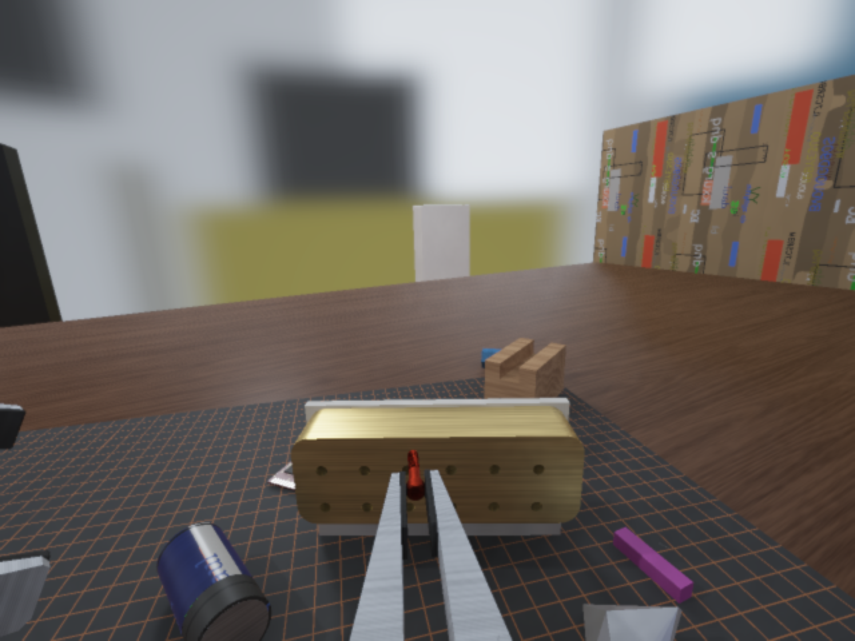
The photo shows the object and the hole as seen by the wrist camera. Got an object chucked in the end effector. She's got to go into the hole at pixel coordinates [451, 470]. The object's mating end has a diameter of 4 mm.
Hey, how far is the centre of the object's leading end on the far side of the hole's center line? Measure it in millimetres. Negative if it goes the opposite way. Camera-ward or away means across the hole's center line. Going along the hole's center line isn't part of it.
-12
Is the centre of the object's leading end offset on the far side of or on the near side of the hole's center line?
near side
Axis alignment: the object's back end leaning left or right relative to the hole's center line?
right
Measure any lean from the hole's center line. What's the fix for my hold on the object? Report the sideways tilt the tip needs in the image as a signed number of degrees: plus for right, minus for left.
6°
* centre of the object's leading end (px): [412, 454]
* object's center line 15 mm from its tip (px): [414, 480]
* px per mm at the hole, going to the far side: 2.2
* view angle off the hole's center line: 35°
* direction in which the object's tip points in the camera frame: [-0.08, -0.24, 0.97]
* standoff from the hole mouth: 8 mm
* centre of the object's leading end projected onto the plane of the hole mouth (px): [414, 442]
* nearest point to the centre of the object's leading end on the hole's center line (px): [451, 483]
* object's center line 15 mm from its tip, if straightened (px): [410, 480]
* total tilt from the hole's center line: 6°
